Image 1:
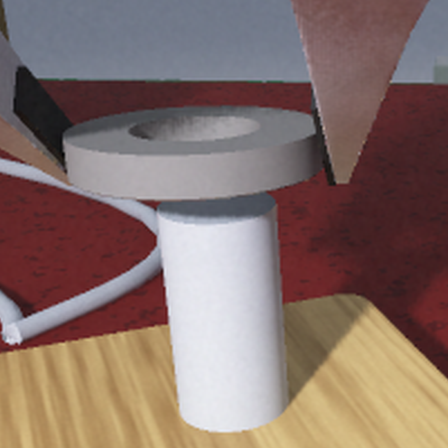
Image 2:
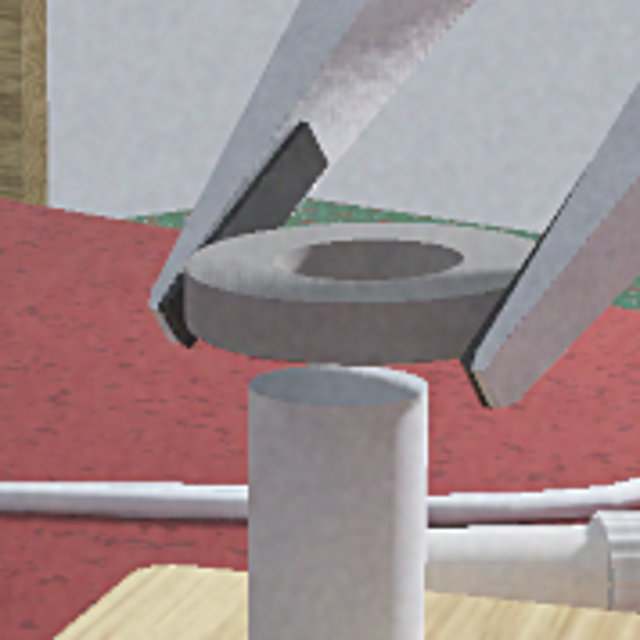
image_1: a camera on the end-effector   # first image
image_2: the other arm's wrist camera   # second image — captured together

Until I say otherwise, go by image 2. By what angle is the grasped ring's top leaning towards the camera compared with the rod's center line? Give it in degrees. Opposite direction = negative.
+2
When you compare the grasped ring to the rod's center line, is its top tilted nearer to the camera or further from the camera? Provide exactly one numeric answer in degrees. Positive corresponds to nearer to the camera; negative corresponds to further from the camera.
+2
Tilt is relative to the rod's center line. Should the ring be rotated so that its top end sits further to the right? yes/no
yes
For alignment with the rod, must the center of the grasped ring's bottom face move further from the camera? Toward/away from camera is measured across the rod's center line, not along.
no
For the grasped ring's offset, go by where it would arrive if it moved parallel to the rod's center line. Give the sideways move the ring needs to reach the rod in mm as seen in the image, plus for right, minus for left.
-4 mm
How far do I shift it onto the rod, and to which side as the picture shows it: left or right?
4 mm to the left
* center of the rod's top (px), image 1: (216, 205)
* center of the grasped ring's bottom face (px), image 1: (198, 168)
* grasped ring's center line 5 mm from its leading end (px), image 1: (196, 139)
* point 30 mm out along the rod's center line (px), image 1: (201, 31)
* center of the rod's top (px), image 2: (338, 384)
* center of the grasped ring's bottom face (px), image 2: (370, 317)
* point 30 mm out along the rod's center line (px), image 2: (341, 128)
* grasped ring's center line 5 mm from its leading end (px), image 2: (369, 276)
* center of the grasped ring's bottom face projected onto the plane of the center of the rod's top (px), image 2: (369, 382)
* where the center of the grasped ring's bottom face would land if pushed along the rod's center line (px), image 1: (203, 211)
